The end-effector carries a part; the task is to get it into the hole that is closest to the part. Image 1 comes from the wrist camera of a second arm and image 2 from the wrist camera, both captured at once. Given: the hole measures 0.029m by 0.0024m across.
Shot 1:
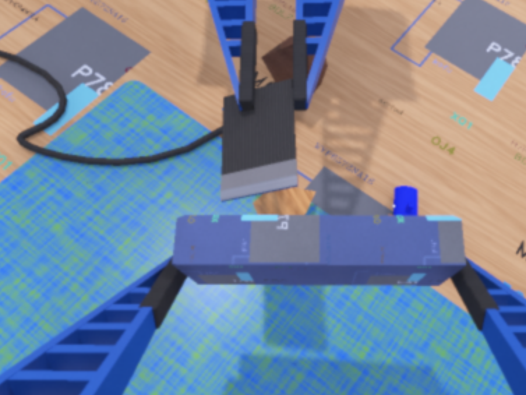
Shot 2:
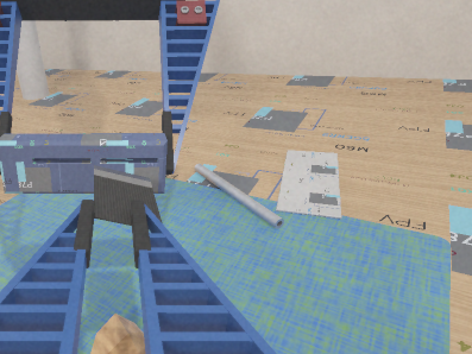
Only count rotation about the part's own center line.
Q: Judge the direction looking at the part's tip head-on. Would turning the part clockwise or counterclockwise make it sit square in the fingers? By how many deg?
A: 15 degrees clockwise
